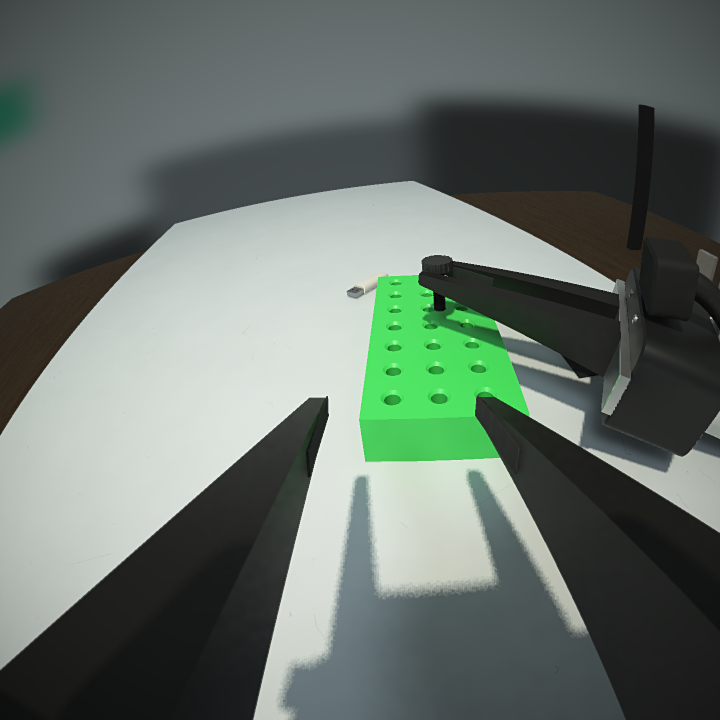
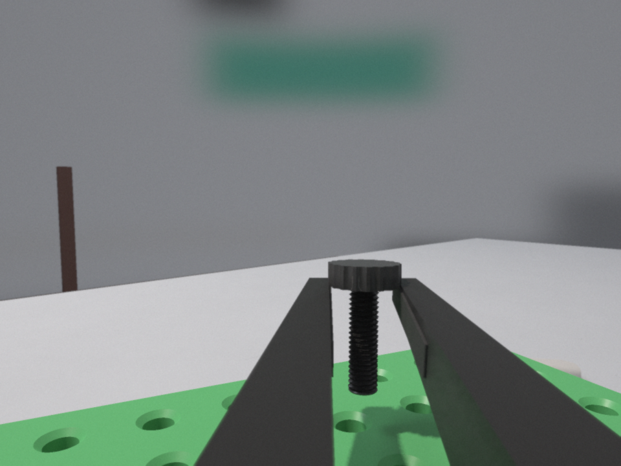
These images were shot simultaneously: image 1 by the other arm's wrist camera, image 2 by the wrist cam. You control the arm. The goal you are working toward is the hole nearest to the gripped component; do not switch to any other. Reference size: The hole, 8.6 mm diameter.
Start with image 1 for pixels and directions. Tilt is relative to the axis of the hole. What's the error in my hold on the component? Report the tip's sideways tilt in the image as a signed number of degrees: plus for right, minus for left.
2°
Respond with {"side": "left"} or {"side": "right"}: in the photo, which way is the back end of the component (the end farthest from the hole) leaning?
{"side": "left"}
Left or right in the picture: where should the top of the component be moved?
Right
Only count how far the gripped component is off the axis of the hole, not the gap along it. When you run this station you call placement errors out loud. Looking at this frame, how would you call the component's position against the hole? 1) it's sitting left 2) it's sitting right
2
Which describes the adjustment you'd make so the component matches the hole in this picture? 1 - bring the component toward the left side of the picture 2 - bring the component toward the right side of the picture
1
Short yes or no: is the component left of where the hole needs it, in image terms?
No
